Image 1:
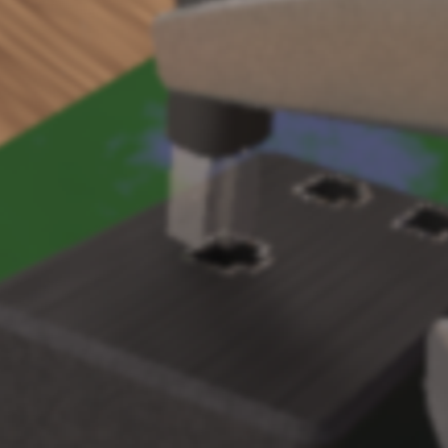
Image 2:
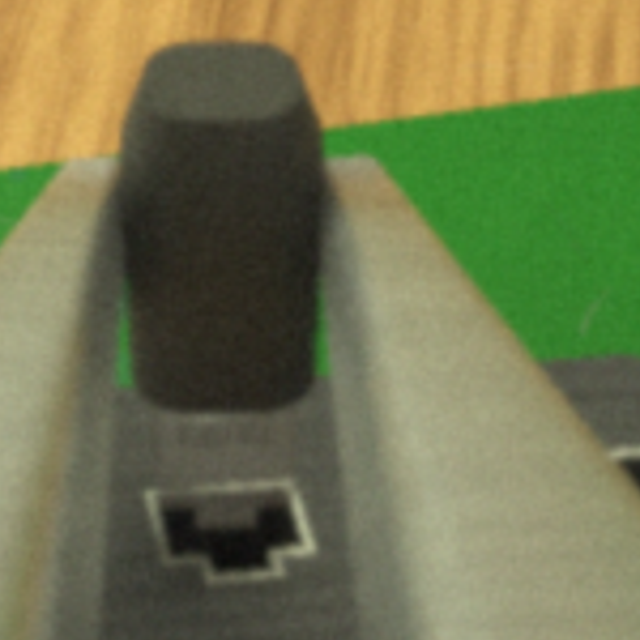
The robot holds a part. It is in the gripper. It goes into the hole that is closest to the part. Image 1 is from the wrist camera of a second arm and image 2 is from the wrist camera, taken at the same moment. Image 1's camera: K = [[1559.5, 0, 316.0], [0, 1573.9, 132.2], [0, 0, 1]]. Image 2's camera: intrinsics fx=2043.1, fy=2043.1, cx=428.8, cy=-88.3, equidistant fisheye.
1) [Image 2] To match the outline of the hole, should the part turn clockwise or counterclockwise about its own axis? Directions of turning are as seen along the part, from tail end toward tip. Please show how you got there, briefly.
Across its tip, its midline runs from (158, 479) to (292, 478)
Matched to the hole, that would run from (160, 490) to (290, 468)
So it's rolled about 12° clockwise
Answer: counterclockwise
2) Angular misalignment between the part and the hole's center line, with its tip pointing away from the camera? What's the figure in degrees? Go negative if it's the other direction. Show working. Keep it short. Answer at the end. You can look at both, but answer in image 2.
Tip at (225, 479)
30 mm back along its center line: (222, 231)
If it were straight, that would be at (277, 227)
The difference has a component of 13.1 px toward the camera
At about 8.49 px/mm, that's 13.1 / 8.49 = 1.5 mm
Its tail end leans asin(1.5 / 30) = 3° that way, so its tip points away from the camera
Answer: 3
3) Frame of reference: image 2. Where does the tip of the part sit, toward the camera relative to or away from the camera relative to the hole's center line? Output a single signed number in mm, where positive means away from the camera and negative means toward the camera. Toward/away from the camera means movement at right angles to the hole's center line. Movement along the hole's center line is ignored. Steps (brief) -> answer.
Image 2: tip at (225, 479), hole at (229, 522)
Image 1: tip at (211, 230), hole at (225, 251)
Let g be the gap along the axis, d the offset away from image 2's camera, and s the offset to the right in image 2
s ≈ -1.1 mm
In image 2 it looks 3.6 mm out along the axis: 0.65 g + 0.76 d = 3.6
In image 1 it looks 2.8 mm out along the axis: 0.92 g + 0.27 d + 0.26 s = 2.8
Solving: g = 2.6 mm, d = 2.5 mm
Answer: 2.5
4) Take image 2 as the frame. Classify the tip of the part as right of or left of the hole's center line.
left
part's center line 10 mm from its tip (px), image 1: (216, 168)
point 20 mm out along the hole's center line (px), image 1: (246, 120)
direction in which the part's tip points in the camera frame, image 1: [-0.10, 0.90, 0.43]
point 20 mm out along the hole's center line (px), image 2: (262, 364)
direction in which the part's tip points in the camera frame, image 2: [-0.06, 0.82, 0.56]
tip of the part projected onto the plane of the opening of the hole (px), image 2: (221, 498)
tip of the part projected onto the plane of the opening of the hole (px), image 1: (208, 246)
